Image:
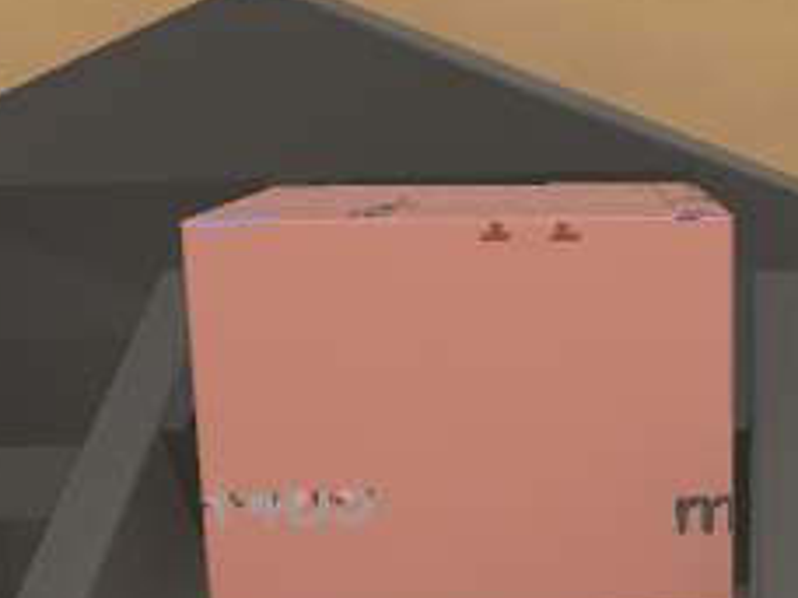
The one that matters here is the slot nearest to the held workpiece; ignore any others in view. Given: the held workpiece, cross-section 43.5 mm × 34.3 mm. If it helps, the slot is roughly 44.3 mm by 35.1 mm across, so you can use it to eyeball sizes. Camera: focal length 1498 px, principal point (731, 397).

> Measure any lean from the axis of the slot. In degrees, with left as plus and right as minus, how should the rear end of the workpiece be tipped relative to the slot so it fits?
+6°
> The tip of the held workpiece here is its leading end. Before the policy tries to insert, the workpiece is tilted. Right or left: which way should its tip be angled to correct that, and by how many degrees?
Right, 6 degrees
